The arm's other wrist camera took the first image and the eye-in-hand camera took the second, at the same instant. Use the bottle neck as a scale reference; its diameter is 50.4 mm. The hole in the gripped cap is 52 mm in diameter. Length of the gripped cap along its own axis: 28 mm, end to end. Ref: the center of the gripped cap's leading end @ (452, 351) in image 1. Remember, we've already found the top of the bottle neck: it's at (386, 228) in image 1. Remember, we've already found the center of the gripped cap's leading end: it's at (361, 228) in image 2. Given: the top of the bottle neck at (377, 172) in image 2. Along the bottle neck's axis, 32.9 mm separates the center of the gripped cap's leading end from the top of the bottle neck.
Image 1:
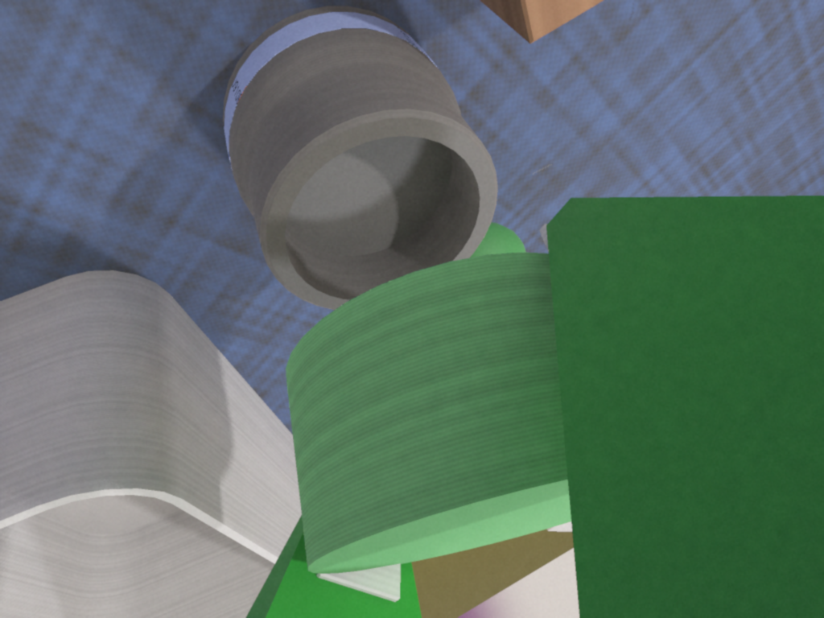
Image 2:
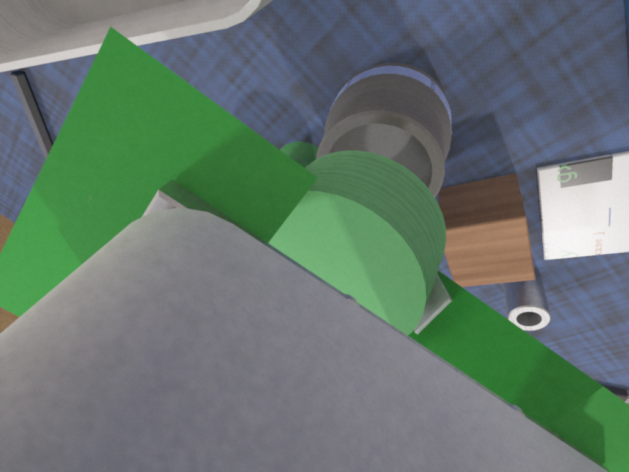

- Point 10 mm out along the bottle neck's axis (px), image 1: (402, 260)
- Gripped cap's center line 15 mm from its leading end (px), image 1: (477, 437)
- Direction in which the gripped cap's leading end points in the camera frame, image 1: [-0.22, -0.85, 0.48]
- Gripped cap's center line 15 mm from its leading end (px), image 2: (345, 252)
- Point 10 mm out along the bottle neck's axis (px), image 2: (374, 187)
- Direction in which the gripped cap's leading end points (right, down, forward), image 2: [0.43, -0.52, 0.74]
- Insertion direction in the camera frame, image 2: [0.24, -0.64, 0.73]
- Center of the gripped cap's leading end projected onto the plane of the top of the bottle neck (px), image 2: (374, 175)
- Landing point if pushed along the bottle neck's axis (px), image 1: (393, 230)
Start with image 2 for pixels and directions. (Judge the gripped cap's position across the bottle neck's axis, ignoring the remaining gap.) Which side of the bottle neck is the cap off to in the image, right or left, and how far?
Left, 0.8 mm
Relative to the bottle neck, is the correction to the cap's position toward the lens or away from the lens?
Toward the lens
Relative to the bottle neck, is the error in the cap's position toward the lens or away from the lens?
Away from the lens
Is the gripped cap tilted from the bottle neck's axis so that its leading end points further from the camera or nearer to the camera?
Further
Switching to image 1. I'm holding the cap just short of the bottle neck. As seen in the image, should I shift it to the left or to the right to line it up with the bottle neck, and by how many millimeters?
To the left, 1.0 mm
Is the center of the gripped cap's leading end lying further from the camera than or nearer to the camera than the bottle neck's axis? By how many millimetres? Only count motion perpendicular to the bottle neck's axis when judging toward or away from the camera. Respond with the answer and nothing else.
1.4 mm further
